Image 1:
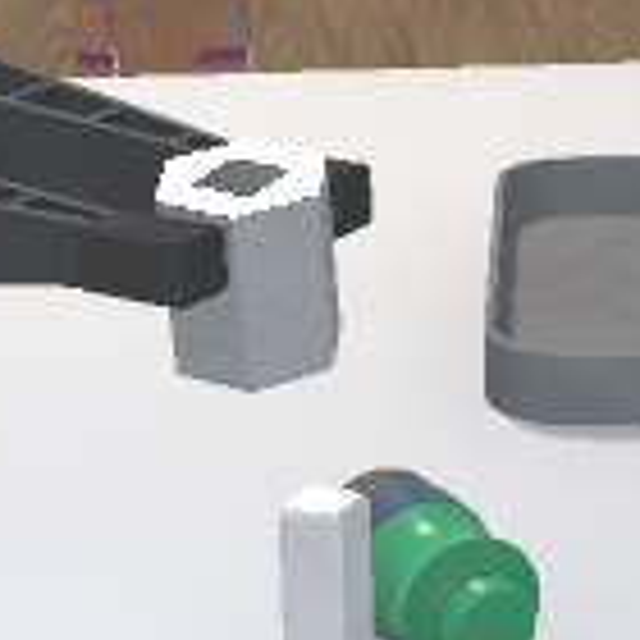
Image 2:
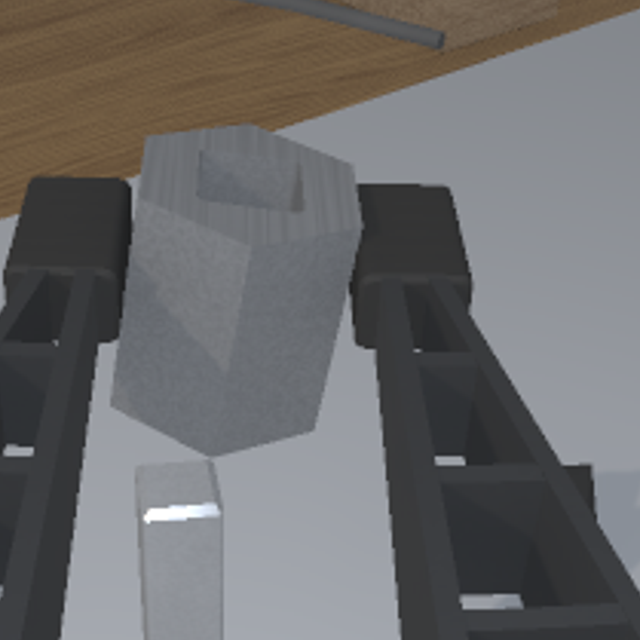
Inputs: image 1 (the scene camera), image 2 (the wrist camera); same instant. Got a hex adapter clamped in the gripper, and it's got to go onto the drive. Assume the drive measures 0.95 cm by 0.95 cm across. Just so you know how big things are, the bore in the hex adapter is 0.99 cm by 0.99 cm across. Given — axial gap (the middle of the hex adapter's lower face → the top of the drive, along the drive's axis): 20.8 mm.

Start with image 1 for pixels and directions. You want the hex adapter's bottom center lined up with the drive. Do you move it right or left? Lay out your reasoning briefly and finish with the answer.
Bottom at [259, 351], drive at [323, 499]
Gap along the axis ≈ 20.8 mm
Pushed straight on, it lands at [265, 499]
Its miss has a component of 58.3 px left
Scale that way ≈ 7.51 px/mm
Offset = 58.3 / 7.51 = 7.8 mm
So: Right
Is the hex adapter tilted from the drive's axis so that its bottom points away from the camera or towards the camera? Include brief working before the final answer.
Bottom at [259, 351]
20 mm back along its center line: [245, 210]
If it were straight, that would be at [253, 202]
The difference has a component of 5.9 px towards the camera
At about 2.29 px/mm, that's 5.9 / 2.29 = 2.6 mm
Its upper end leans asin(2.6 / 20) = 7° that way, so its bottom points away from the camera
So: Away
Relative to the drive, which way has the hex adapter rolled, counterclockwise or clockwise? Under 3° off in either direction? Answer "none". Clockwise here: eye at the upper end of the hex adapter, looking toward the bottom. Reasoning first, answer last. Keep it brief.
Across its bottom, its midline runs from [191, 335] to [329, 368]
Matched to the drive, that would run from [184, 340] to [336, 363]
So it's rolled about 9° clockwise
So: Clockwise
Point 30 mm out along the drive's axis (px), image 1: [317, 283]
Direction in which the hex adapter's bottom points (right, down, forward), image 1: [0.08, 0.83, 0.55]
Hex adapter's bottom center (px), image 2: [213, 385]
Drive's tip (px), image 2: [178, 484]
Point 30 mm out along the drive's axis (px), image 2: [175, 275]
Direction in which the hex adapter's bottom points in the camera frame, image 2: [-0.16, 0.91, 0.38]
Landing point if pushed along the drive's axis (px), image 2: [212, 525]
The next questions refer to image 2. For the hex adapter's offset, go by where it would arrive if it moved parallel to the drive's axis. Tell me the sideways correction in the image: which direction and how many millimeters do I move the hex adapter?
Left, 3.8 mm
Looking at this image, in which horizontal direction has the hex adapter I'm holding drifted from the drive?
To the right.
